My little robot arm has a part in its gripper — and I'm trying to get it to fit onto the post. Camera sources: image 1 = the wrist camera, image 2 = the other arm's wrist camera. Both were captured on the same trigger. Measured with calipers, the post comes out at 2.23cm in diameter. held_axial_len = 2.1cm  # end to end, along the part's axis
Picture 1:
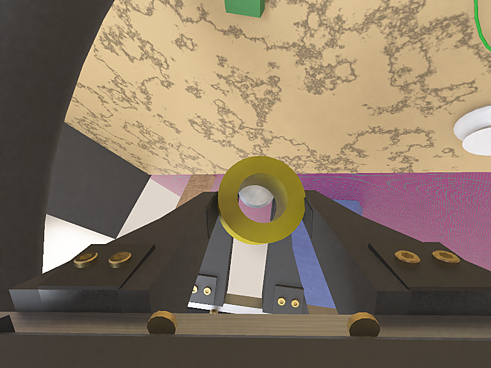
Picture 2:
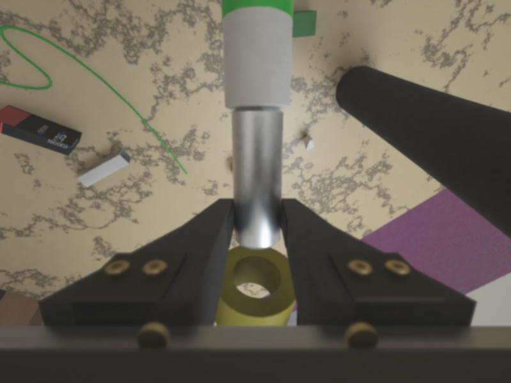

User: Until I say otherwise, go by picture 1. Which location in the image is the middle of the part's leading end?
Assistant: (255, 205)
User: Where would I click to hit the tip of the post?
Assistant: (256, 189)
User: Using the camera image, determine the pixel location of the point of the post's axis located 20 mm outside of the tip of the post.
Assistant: (256, 191)
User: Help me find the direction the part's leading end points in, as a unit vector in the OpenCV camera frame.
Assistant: [-0.13, 0.29, 0.95]
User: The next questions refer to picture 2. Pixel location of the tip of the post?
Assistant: (257, 240)
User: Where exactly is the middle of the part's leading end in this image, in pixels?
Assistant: (256, 275)
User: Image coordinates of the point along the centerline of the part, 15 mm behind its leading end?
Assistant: (252, 294)
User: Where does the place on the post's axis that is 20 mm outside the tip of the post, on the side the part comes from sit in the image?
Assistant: (257, 277)
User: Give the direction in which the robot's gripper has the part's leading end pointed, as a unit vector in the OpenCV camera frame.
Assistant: [0.14, -0.84, -0.52]
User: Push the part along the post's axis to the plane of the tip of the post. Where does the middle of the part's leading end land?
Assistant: (256, 248)
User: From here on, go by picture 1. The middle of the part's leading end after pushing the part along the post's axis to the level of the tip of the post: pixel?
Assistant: (255, 203)
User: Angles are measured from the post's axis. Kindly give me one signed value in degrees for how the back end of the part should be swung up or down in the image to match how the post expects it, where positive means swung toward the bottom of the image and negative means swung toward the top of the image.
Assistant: +17.3°
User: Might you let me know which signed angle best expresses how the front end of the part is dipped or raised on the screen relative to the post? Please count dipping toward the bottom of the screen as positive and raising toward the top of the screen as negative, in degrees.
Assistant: +17.3°
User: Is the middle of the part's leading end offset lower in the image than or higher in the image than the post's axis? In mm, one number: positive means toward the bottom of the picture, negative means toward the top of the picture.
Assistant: 7.9
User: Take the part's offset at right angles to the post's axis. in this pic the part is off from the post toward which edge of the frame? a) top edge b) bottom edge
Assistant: b
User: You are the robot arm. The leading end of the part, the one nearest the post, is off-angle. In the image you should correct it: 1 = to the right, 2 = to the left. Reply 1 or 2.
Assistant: 1
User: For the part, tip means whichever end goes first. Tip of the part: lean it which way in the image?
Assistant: Right
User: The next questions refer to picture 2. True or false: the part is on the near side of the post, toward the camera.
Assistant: True
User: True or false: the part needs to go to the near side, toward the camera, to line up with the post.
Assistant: False
